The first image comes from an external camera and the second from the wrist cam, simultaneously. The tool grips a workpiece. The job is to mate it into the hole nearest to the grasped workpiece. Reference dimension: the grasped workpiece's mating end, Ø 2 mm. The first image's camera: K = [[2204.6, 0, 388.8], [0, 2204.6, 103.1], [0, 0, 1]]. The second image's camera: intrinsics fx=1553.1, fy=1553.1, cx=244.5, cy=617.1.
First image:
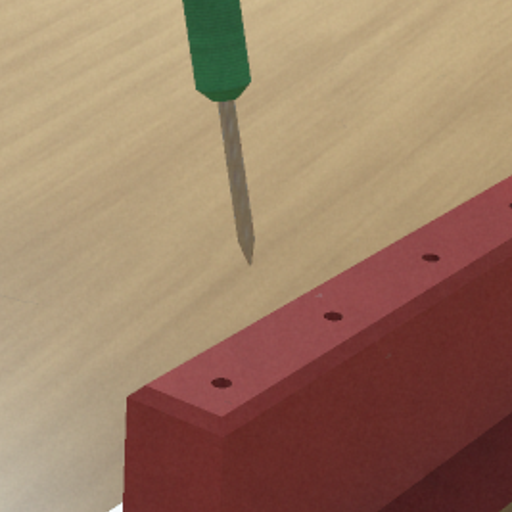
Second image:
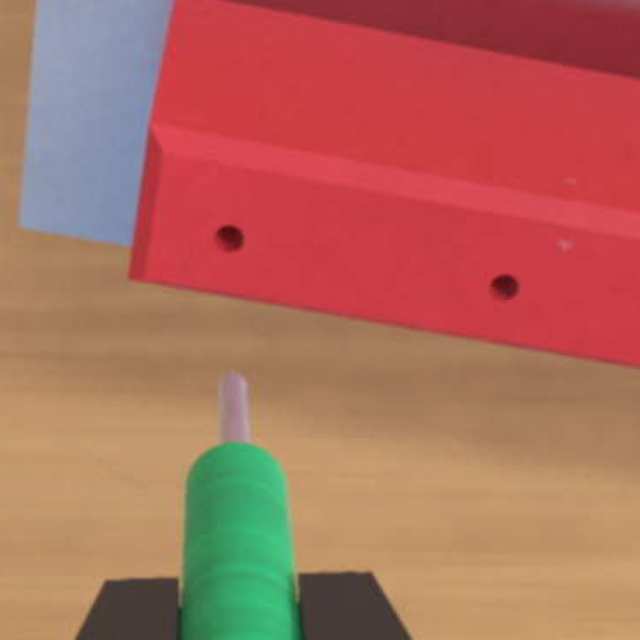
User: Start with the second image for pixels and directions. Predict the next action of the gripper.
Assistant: Tilt the workpiece's back end 2° to the left and 14° away from the viewer, pivoting on its tip. Shift the workpiece 1.2 mm to the left and 2.3 mm toward the viewer. Then guide it straight in.
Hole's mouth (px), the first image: [221, 383]
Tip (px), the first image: [250, 265]
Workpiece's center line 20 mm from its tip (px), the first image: [226, 101]
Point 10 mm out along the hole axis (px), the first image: [225, 308]
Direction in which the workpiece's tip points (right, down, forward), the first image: [0.13, 0.97, 0.21]
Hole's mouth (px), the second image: [229, 239]
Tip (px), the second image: [232, 371]
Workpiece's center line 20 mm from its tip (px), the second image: [235, 476]
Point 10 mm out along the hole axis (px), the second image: [222, 303]
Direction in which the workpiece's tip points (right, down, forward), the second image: [-0.02, -0.48, 0.88]
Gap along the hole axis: 16.0 mm
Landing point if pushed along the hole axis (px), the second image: [241, 264]
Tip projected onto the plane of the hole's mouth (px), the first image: [243, 384]
